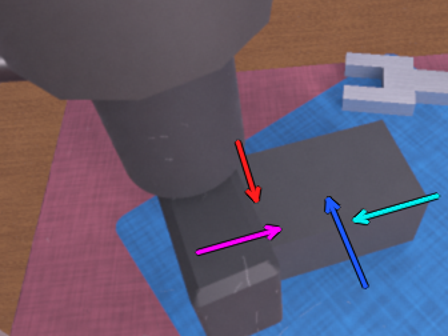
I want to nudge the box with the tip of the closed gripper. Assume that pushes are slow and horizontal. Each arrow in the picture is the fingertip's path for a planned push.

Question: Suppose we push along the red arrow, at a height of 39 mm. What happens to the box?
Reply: It slides, and turns counterclockwise by about 25° (seen from above).
